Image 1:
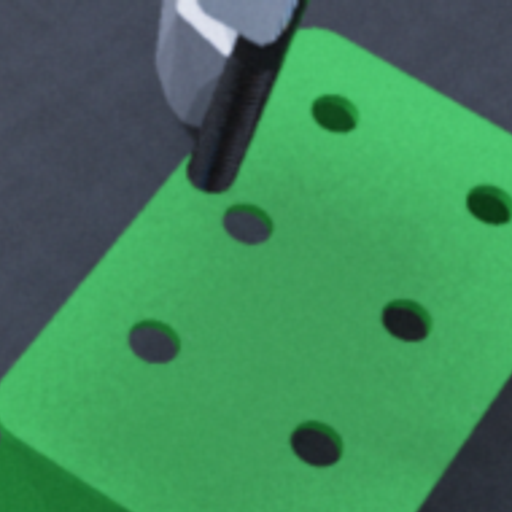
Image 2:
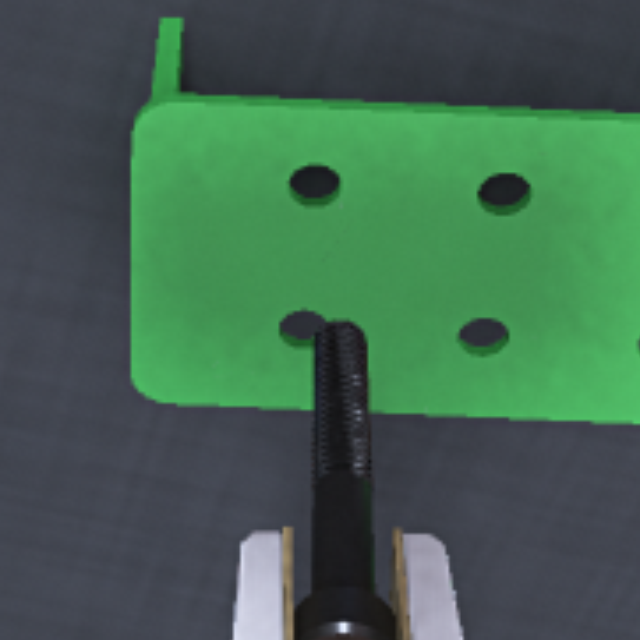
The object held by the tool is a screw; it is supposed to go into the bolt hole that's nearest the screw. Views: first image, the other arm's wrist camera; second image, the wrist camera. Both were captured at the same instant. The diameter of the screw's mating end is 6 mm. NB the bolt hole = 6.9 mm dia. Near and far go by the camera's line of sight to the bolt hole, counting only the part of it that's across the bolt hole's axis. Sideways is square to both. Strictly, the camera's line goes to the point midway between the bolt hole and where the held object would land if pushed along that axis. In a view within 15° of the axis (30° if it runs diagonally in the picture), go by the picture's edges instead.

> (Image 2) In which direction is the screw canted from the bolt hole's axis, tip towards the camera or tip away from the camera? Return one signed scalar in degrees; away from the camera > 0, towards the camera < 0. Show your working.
Tip at (340, 338)
30 mm back along its center line: (343, 569)
If it were straight, that would be at (353, 575)
The difference has a component of 6.0 px towards the camera
At about 7.48 px/mm, that's 6.0 / 7.48 = 0.8 mm
Its rear end leans asin(0.8 / 30) = 2° that way, so its tip points away from the camera
So: +2
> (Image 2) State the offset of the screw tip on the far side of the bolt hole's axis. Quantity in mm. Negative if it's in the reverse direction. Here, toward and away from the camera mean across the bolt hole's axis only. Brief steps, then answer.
Image 2: tip at (340, 338), bolt hole at (314, 186)
Image 1: tip at (210, 175), bolt hole at (154, 341)
Let g be the gap along the axis, d the offset away from image 2's camera, and s the offset to the right in image 2
s ≈ 2.1 mm
In image 2 it looks 16.4 mm out along the axis: 0.62 g + 0.78 d - 0.01 s = 16.4
In image 1 it looks -2.2 mm across the axis (right is positive): 1.0 d + 0.09 s = -2.2
Solving: g = 29.5 mm, d = -2.4 mm
So: -2.4
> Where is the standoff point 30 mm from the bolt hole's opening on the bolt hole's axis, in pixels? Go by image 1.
(222, 193)
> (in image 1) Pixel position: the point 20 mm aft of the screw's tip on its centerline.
(256, 58)
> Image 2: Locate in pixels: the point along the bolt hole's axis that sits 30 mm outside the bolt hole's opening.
(321, 359)
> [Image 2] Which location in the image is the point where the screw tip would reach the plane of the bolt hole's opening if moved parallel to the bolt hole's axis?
(330, 170)
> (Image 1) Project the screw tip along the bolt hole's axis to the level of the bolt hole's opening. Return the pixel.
(144, 321)
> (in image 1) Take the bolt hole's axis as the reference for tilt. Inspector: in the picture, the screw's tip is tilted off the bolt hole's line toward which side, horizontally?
Right
